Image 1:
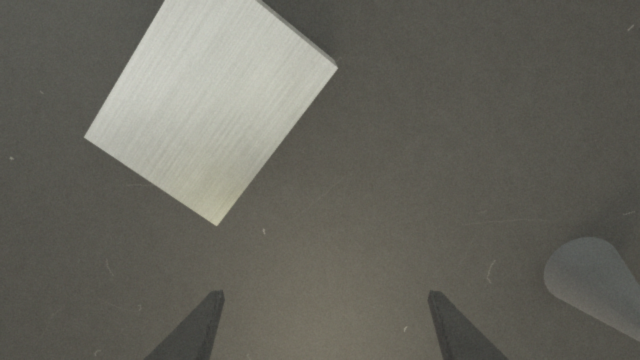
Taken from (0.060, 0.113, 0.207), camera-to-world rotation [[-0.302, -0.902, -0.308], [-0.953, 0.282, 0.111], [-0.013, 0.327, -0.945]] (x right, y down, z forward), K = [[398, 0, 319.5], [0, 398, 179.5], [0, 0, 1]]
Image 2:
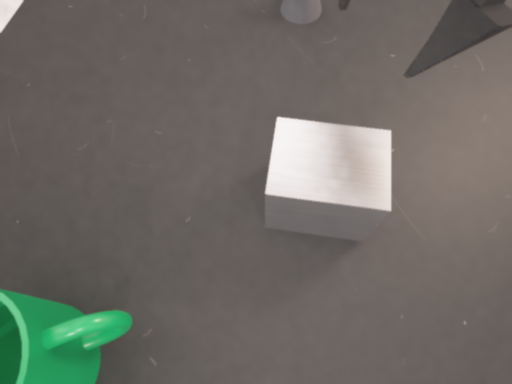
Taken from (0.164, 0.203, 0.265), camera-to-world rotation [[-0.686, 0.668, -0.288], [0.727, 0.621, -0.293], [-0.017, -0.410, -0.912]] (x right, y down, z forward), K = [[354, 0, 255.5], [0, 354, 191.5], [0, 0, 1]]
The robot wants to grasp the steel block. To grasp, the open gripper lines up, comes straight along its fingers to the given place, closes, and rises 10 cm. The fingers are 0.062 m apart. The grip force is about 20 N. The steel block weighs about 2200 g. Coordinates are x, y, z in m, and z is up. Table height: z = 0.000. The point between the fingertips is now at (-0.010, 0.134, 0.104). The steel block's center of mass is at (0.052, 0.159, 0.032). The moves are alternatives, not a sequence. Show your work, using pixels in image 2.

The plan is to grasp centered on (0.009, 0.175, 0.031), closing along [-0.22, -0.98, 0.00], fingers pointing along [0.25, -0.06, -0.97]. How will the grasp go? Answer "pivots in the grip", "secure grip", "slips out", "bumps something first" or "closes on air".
Open fingertips: (347, 129) and (403, 189)
Their height above the table: 0.031 m
Way in: clear.
The fingers overlap it by 0.015 m from their tips.
They meet a corner or a slope.
That's too steep for friction to hold.
Answer: slips out

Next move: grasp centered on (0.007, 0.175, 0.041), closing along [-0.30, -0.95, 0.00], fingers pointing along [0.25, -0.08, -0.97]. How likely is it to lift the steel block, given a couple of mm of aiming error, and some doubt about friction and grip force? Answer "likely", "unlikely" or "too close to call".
Open fingertips: (355, 119) and (408, 183)
Their height above the table: 0.041 m
Way in: clear.
The fingers overlap it by 0.008 m from their tips.
They meet a corner or a slope.
That's too steep for friction to hold.
Answer: unlikely
